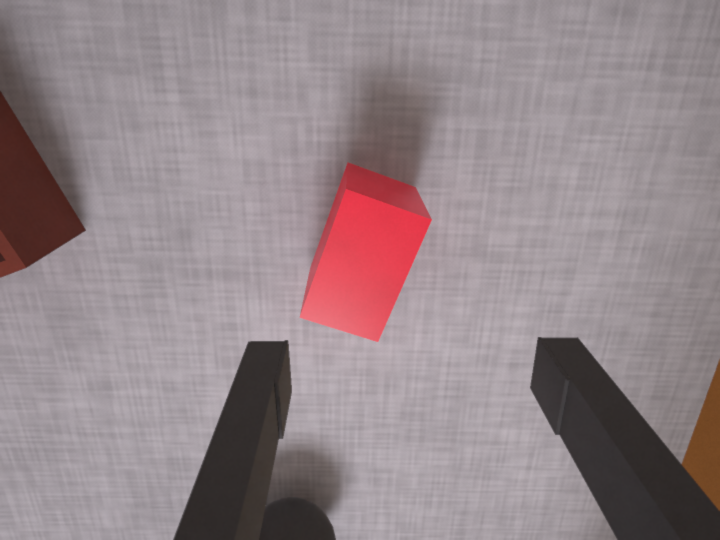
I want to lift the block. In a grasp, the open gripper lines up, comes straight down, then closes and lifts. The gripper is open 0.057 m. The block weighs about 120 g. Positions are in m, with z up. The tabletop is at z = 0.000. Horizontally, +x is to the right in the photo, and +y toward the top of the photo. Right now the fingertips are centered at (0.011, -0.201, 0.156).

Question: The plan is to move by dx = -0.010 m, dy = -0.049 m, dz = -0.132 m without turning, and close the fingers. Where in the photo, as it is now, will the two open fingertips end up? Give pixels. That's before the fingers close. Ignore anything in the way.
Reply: (305, 301) and (415, 299)

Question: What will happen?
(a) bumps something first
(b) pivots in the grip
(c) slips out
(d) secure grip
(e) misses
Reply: c

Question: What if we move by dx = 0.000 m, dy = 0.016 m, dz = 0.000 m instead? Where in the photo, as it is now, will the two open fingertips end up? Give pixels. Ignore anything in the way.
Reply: (286, 303) and (543, 300)

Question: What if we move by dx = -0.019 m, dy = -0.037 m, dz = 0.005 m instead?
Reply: (223, 500) and (446, 497)

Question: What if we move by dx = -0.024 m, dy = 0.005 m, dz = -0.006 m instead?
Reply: (192, 333) and (429, 331)

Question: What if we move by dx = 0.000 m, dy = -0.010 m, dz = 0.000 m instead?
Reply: (292, 399) and (527, 396)
